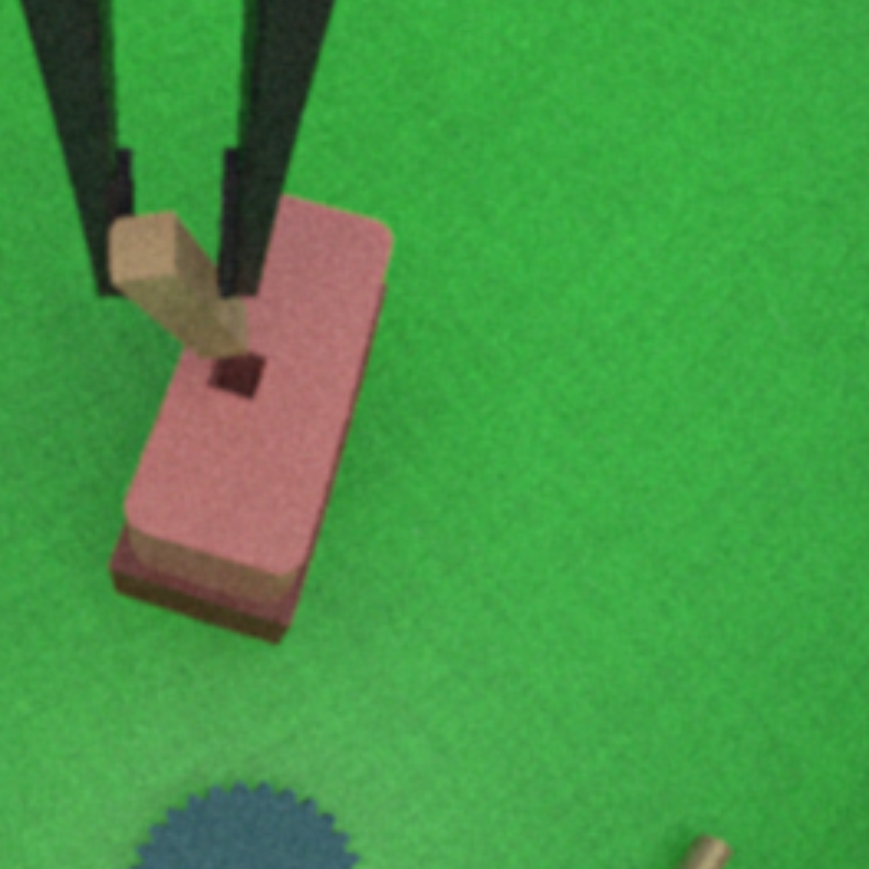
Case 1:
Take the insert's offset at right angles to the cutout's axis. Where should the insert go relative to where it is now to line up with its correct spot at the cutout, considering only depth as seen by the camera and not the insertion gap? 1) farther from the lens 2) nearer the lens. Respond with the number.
2

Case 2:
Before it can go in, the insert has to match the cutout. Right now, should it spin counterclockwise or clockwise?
clockwise

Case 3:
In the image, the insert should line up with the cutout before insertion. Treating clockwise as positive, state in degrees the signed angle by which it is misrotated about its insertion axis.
-19°

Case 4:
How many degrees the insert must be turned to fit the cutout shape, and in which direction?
19° clockwise

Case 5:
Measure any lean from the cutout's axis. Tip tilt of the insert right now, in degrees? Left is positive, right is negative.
-14°

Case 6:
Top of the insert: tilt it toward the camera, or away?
Away

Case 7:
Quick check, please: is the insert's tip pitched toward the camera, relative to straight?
No

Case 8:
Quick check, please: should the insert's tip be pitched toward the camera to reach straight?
Yes

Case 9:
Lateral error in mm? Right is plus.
-3.5 mm
